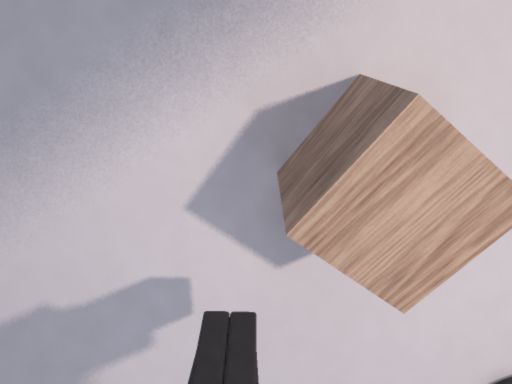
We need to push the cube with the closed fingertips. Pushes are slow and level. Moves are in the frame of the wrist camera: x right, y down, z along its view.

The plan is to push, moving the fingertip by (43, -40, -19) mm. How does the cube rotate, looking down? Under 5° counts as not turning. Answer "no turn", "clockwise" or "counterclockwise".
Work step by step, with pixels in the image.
The push goes from (230, 333) to (351, 239).
In the image, it goes mostly right.
The center of mass is at (380, 185). Projected to the push's height, it's at (395, 203).
The push's line passes through the center of mass.
Pushing right, through the center of mass, slides it with almost no turn.
Answer: no turn
